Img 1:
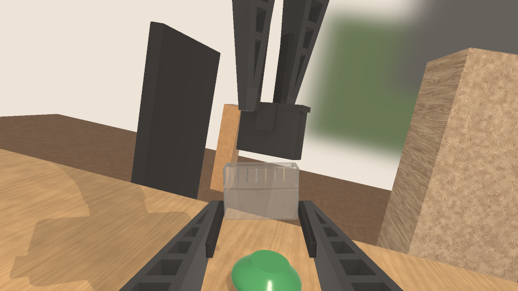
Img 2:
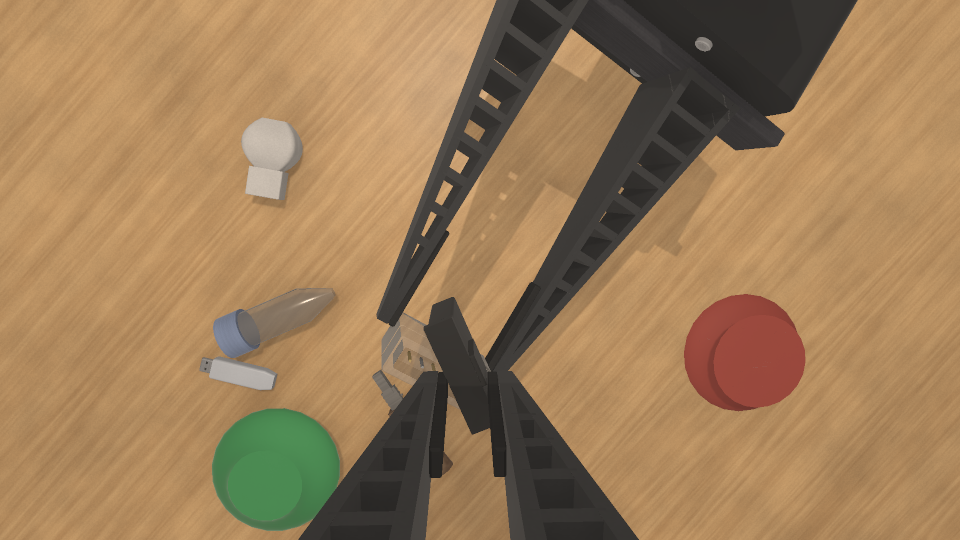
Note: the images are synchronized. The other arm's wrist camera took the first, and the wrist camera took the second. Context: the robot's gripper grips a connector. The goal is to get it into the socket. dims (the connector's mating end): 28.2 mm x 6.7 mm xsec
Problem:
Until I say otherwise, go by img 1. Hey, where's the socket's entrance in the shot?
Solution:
(261, 164)
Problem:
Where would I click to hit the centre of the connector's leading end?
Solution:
(266, 154)
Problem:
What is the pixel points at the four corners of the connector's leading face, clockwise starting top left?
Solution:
(235, 149), (244, 149), (301, 160), (293, 160)
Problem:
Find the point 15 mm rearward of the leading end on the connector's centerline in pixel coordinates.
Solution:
(271, 118)
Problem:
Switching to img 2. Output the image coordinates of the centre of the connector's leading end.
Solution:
(462, 345)
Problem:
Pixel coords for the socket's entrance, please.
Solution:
(441, 378)
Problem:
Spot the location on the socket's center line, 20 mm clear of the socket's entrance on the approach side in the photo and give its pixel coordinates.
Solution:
(449, 412)
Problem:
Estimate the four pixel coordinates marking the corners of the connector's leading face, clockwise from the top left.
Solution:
(431, 304), (454, 295), (493, 384), (471, 393)
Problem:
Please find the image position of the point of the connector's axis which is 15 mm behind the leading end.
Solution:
(462, 367)
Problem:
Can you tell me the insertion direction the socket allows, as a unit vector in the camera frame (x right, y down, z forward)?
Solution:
[-0.18, -0.22, 0.96]
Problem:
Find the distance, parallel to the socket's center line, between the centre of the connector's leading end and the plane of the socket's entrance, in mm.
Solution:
7.1 mm
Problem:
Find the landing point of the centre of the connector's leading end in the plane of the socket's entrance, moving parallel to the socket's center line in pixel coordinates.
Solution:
(459, 336)
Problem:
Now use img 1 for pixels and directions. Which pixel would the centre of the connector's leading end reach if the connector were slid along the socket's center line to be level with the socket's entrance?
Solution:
(266, 171)
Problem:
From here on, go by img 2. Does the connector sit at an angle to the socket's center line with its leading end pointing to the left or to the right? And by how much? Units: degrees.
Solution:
8 degrees right
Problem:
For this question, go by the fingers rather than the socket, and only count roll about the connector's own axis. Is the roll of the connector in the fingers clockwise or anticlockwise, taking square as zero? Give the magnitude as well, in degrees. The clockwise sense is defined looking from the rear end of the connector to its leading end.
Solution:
23 degrees anticlockwise
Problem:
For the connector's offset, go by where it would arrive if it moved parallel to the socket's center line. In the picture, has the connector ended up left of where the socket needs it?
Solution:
No
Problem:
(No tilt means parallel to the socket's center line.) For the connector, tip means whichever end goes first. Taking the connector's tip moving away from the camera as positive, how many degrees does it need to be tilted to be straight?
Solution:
-3°
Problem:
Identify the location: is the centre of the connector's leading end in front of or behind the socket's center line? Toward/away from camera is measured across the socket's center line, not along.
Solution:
in front
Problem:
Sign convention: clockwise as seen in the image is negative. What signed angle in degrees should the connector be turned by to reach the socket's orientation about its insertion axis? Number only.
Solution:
35
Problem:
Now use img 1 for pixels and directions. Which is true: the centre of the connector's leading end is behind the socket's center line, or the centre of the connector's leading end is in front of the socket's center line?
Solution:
in front
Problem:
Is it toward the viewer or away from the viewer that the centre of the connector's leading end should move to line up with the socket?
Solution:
away
